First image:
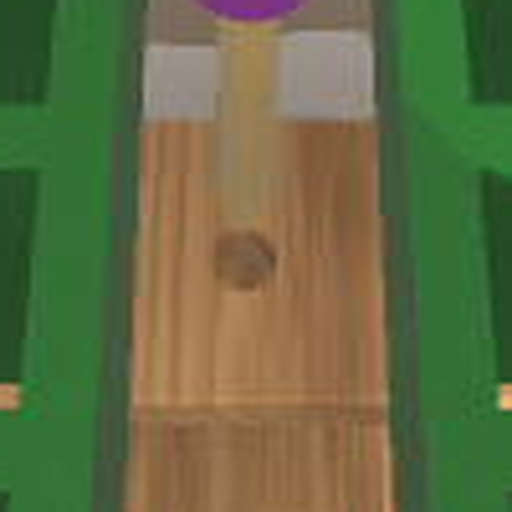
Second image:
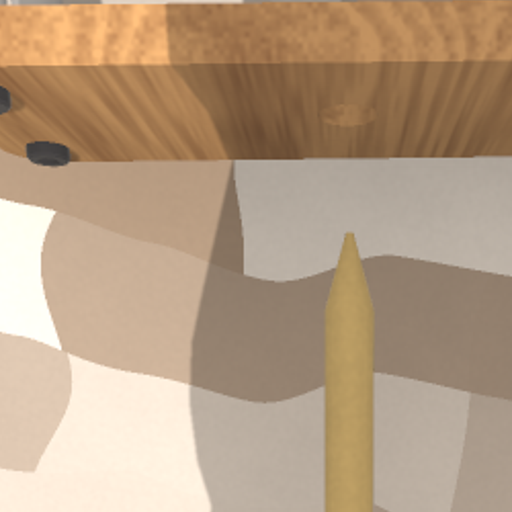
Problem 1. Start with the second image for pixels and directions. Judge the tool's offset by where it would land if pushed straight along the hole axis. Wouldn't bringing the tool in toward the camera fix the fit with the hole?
No
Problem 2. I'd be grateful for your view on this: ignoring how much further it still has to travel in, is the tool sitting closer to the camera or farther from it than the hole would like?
closer
